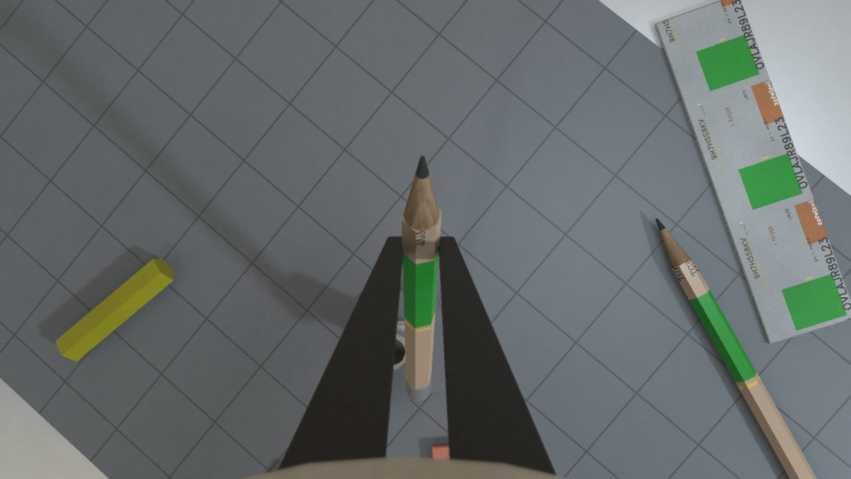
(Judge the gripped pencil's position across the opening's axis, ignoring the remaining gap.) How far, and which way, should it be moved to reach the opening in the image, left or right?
11.0 mm left
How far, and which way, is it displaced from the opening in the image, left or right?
11.0 mm right
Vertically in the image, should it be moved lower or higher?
Higher
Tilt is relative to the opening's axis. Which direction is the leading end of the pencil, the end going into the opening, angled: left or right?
left
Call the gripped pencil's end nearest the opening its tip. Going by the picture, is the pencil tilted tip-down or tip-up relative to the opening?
tip-down
